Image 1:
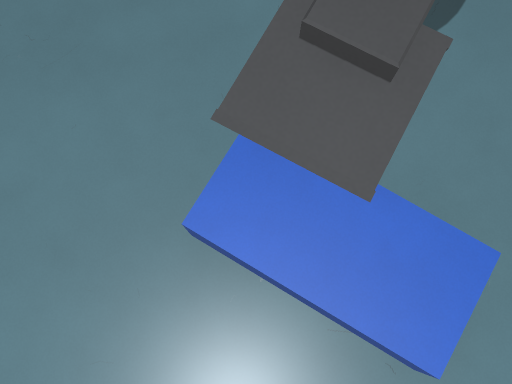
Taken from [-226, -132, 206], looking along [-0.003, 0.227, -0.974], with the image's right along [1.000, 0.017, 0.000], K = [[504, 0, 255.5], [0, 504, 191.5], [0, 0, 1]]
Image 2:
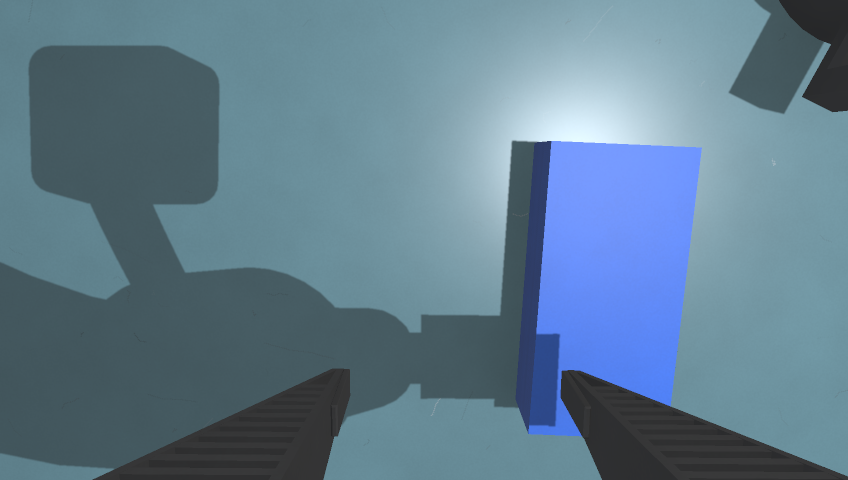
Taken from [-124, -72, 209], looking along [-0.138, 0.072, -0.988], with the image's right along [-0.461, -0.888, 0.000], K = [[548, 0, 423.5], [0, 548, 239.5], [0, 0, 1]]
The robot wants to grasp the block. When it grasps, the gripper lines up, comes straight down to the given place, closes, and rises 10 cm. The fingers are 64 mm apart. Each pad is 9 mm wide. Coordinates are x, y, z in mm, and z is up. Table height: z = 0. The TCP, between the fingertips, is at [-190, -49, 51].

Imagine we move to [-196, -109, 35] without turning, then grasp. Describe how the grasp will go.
The fingers miss it, and close on air.
